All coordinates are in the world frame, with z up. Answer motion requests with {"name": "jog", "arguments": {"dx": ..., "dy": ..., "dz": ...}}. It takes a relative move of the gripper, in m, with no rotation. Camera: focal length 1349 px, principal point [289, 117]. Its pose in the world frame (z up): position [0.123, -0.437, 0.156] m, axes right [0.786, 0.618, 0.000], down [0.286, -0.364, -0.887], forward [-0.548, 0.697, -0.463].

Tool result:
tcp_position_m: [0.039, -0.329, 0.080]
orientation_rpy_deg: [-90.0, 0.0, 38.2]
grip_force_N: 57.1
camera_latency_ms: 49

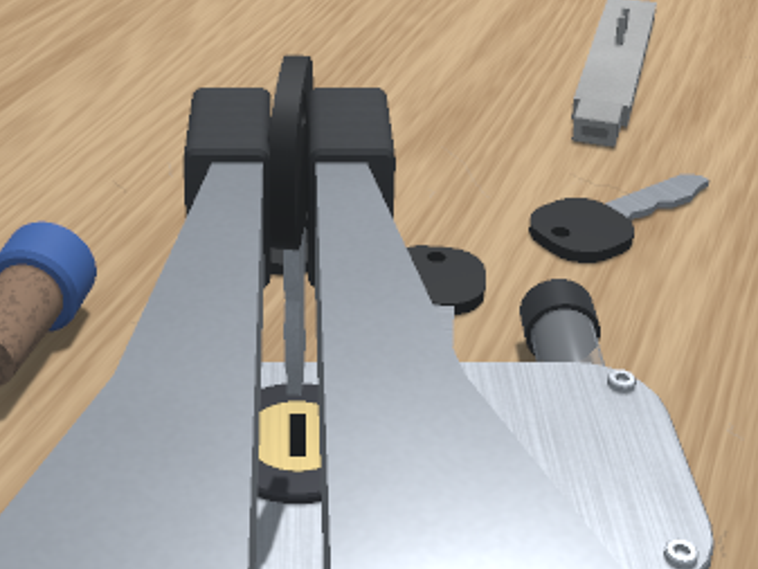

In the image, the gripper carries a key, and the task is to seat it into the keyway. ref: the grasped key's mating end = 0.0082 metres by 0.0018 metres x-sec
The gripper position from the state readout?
[0.039, -0.329, 0.080]

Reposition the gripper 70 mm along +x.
{"name": "jog", "arguments": {"dx": 0.070, "dy": 0.000, "dz": 0.000}}
